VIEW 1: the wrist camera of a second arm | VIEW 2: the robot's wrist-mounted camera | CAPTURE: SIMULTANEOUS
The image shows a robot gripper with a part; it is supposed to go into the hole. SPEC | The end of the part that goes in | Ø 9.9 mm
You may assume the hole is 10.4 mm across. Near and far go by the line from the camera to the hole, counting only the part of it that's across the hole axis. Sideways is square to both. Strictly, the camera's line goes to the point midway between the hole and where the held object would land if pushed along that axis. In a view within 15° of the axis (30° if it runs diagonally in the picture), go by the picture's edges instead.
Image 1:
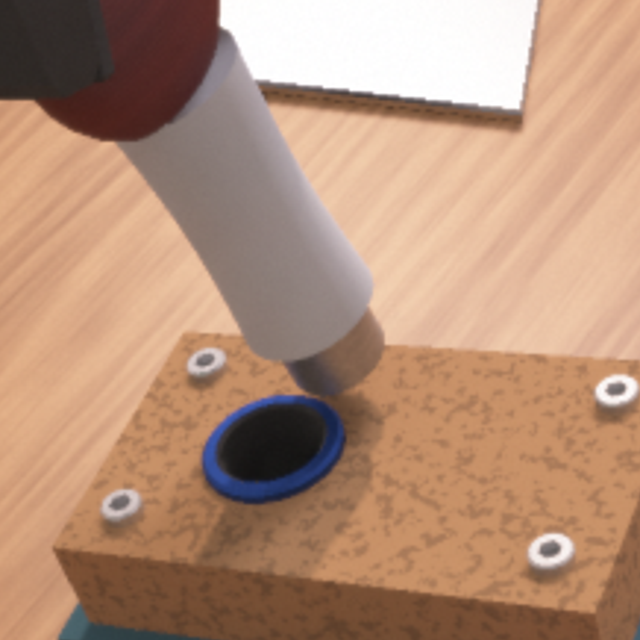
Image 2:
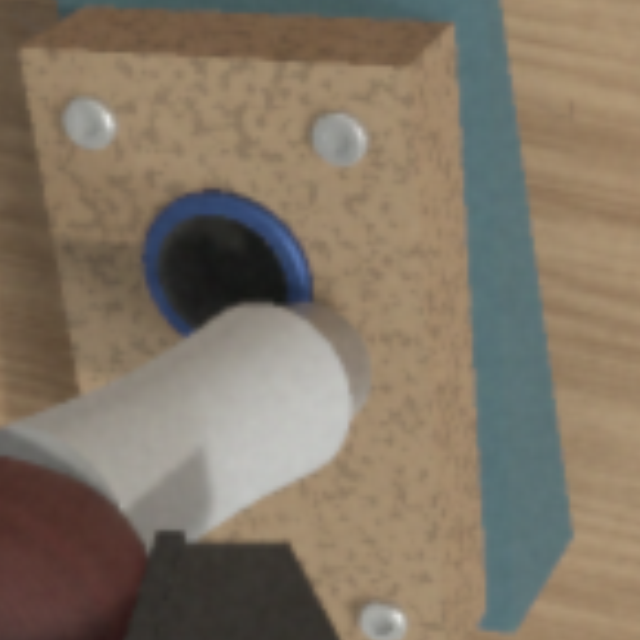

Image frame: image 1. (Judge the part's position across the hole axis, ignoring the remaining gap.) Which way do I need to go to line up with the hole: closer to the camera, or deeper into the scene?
Closer to the camera.
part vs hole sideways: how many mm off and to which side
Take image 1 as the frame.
9.0 mm, right
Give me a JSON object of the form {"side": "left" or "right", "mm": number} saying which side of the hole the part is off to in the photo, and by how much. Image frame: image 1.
{"side": "right", "mm": 9.0}
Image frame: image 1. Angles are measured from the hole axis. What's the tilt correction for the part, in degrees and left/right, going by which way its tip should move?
11.4° left
